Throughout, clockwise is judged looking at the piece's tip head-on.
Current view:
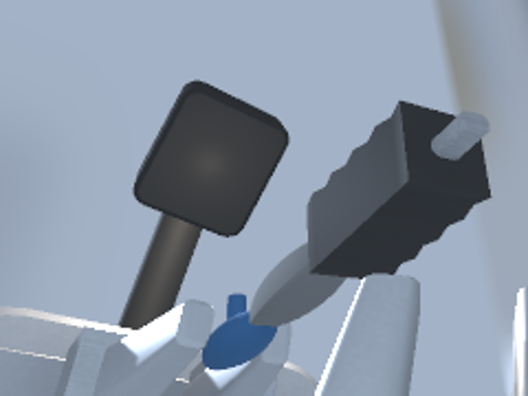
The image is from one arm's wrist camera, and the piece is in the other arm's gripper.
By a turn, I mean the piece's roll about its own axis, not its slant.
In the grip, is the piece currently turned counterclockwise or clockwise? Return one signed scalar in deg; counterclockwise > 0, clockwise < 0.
9.3
